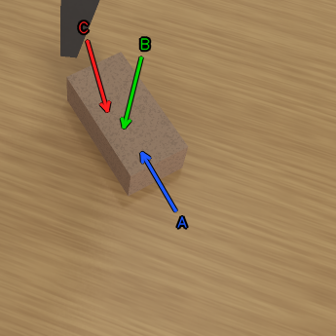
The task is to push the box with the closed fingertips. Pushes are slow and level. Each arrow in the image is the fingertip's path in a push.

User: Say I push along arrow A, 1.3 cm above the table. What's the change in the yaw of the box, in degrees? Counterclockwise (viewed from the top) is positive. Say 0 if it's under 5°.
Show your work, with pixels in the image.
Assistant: The push goes from [175, 210] to [142, 153].
In the image, it goes mostly up.
The center of mass is at [124, 122].
The push's line passes through the center of mass.
Pushing up, through the center of mass, slides it with almost no turn.
Answer: 0
